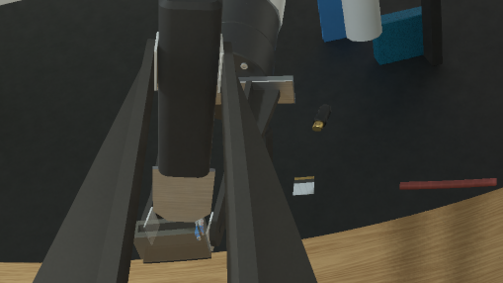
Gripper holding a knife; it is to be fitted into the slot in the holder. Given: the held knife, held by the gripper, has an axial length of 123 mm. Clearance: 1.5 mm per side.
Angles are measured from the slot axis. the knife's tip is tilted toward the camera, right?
no
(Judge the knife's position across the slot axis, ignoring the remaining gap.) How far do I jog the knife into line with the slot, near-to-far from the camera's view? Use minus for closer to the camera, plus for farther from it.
+4.2 mm
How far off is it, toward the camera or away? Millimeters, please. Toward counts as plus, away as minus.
+4.2 mm
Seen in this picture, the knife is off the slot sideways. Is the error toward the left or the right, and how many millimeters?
Toward the right, 7.5 mm
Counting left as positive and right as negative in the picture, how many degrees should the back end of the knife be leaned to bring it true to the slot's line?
12.7°
